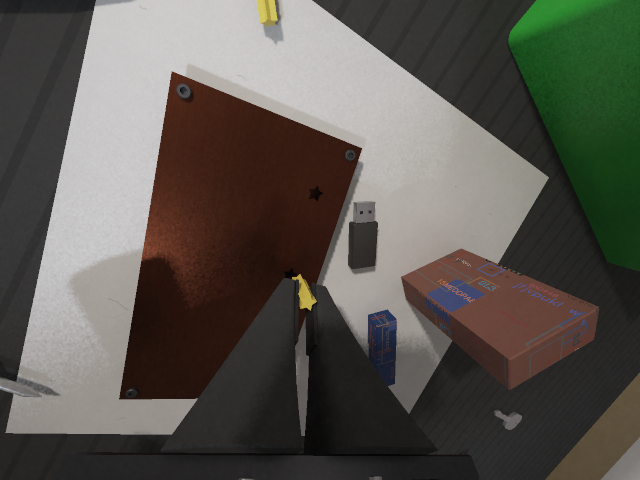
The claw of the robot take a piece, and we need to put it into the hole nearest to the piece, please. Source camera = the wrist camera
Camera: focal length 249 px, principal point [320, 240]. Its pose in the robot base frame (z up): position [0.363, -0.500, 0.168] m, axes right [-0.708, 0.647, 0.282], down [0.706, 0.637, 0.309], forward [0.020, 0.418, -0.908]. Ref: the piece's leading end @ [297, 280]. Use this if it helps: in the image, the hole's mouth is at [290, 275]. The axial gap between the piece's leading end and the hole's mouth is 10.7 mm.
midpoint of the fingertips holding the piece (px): [302, 287]
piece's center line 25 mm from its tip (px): [306, 300]
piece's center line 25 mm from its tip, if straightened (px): [309, 307]
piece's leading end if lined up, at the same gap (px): [293, 284]
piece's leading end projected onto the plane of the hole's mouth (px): [294, 271]
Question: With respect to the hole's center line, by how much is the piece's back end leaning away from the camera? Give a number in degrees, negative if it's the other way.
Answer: -8
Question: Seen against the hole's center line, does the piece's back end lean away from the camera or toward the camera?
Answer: toward
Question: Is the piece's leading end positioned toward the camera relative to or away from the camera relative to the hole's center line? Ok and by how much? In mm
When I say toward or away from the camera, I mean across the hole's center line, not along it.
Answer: toward, 1 mm
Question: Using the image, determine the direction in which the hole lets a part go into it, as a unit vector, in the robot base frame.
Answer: [0.00, 0.00, -1.00]
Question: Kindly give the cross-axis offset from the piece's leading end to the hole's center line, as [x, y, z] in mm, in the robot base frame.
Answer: [2.8, -0.3, 0.0]
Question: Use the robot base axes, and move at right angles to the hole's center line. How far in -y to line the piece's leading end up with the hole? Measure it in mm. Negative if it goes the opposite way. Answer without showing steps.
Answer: 0
